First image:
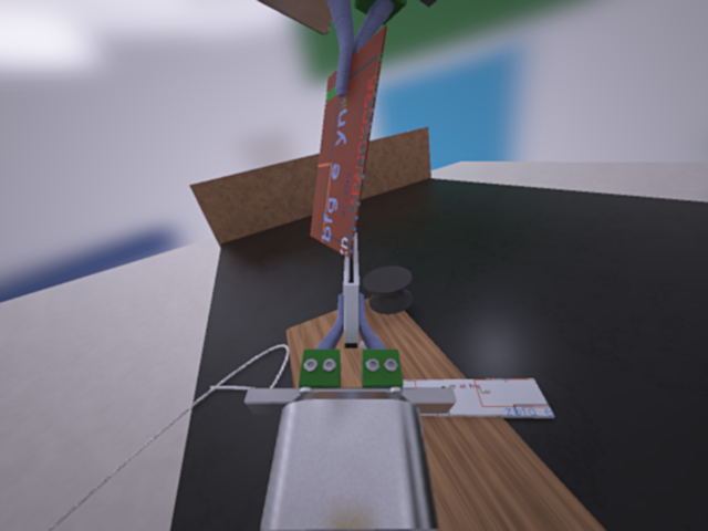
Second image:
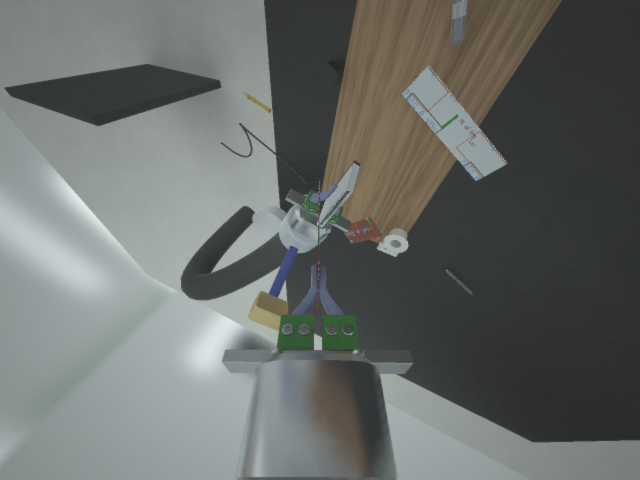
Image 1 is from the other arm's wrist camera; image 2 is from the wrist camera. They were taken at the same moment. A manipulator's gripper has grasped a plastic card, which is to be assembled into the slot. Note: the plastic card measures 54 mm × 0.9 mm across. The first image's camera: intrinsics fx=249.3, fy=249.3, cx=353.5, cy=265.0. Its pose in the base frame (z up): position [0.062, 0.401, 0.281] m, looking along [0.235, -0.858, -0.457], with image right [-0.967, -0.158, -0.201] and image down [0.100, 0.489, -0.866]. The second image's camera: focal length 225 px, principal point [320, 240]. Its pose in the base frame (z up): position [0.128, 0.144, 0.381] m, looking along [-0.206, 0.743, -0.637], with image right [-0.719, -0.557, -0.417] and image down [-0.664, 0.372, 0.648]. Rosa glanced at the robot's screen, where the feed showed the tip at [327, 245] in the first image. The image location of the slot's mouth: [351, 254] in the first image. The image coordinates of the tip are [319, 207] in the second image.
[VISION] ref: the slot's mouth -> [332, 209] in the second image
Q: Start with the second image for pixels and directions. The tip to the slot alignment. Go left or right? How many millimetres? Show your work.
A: Tip at [319, 207], slot at [332, 209]
Gap along the axis ≈ 5.6 mm
Pushed straight in, it lands at [320, 203]
Its miss has a component of 13.6 px left
Scale that way ≈ 1.09 px/mm
Offset = 13.6 / 1.09 = 12.5 mm
Final answer: right, 12.5 mm
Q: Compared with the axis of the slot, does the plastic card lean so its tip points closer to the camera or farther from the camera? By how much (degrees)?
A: farther, 13 deg
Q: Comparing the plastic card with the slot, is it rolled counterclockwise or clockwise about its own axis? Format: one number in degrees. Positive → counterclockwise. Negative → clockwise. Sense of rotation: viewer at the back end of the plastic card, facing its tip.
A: 26
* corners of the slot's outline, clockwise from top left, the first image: [349, 234], [353, 234], [354, 282], [348, 282]
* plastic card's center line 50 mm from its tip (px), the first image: [340, 143]
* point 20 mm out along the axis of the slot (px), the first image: [351, 218]
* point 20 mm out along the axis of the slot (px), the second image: [327, 225]
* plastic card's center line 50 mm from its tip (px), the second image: [318, 246]
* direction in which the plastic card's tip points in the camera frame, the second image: [0.00, -0.68, 0.73]
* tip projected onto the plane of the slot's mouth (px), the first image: [327, 254]
